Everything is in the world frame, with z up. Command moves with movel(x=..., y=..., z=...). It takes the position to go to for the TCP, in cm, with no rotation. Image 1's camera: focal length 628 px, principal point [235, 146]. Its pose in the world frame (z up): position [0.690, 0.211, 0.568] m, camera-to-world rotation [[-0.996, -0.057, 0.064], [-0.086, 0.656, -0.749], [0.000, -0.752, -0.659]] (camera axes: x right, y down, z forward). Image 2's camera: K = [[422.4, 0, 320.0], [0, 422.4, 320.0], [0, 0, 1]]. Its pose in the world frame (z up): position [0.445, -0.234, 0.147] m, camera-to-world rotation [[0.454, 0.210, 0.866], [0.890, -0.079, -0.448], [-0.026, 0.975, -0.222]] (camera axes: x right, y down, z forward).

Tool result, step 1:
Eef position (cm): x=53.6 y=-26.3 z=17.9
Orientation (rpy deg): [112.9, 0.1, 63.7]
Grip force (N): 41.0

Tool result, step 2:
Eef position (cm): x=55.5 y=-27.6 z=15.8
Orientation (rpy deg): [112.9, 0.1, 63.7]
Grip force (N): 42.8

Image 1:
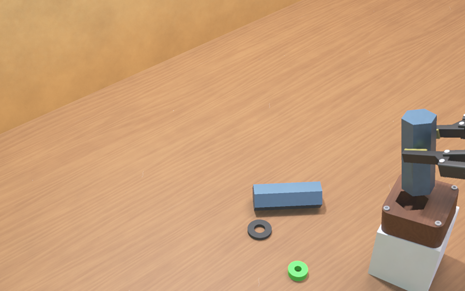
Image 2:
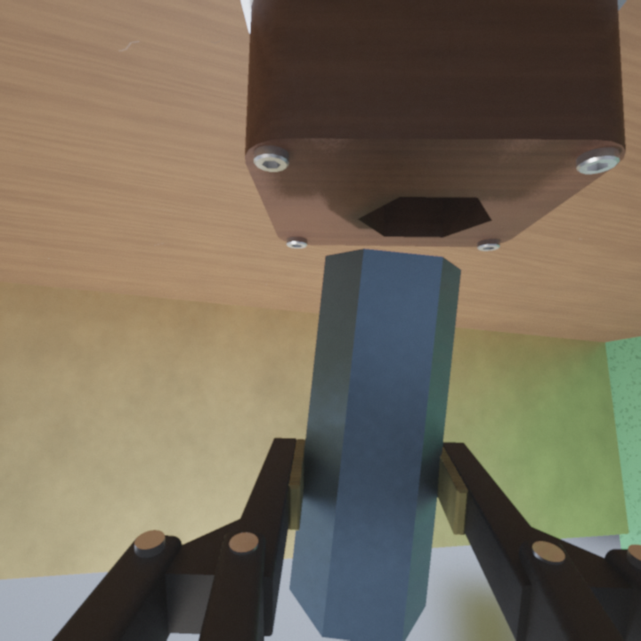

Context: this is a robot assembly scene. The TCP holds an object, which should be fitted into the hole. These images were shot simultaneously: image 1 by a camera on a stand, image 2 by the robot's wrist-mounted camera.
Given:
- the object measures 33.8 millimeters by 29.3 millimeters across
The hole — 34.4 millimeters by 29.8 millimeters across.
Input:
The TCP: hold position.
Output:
movel(x=55.5, y=-27.6, z=15.8)
